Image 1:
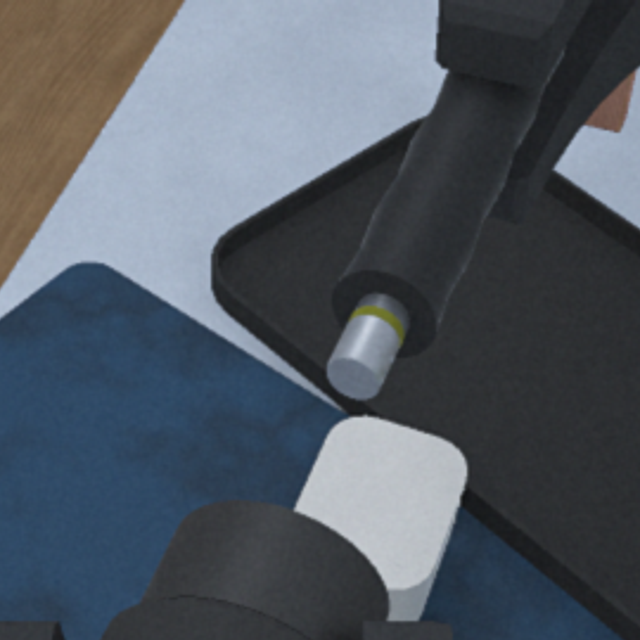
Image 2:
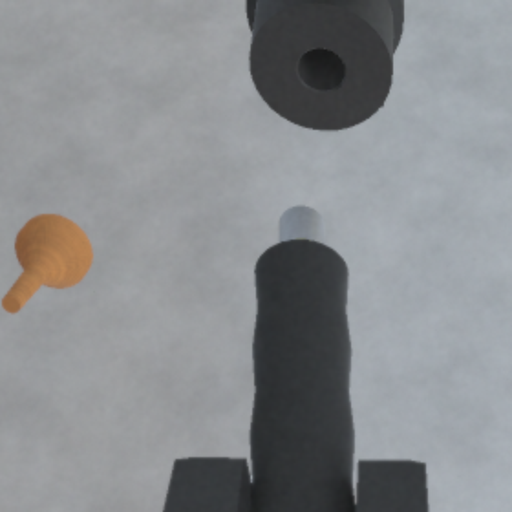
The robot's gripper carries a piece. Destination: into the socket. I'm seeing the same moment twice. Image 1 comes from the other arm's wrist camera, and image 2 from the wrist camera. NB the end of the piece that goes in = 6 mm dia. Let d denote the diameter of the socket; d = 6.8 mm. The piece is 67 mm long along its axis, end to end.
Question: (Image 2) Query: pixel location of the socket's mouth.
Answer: (321, 71)
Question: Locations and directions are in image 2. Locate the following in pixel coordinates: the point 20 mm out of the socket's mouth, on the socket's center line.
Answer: (313, 169)
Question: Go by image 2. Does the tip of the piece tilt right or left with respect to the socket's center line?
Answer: Left
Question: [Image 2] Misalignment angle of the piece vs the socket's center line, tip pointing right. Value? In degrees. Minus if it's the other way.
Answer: -3.4
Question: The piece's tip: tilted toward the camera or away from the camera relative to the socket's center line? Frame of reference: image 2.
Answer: Away
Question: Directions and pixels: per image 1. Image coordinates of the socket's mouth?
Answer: (280, 580)
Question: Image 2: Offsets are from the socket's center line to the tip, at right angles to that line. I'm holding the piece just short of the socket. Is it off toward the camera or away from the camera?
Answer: It's off away from the camera.
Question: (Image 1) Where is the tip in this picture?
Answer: (352, 379)
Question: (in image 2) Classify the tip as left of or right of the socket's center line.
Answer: Left
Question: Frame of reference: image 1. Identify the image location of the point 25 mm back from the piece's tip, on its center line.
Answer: (429, 221)
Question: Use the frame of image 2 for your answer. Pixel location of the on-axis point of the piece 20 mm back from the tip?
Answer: (302, 337)
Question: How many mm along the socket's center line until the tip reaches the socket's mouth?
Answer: 27.9 mm
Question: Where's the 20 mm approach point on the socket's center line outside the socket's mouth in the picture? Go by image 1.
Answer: (346, 426)
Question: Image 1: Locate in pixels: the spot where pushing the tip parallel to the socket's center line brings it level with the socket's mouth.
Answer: (262, 584)
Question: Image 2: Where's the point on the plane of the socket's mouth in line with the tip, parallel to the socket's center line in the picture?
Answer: (313, 81)
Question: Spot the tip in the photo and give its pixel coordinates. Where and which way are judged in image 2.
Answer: (301, 222)
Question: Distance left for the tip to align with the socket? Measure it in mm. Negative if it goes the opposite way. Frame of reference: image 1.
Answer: -1.3
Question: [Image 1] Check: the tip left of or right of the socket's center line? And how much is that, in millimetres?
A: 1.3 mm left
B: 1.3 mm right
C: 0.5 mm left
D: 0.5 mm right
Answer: A
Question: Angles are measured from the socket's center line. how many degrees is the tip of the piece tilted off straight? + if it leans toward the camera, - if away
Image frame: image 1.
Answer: -4.5°
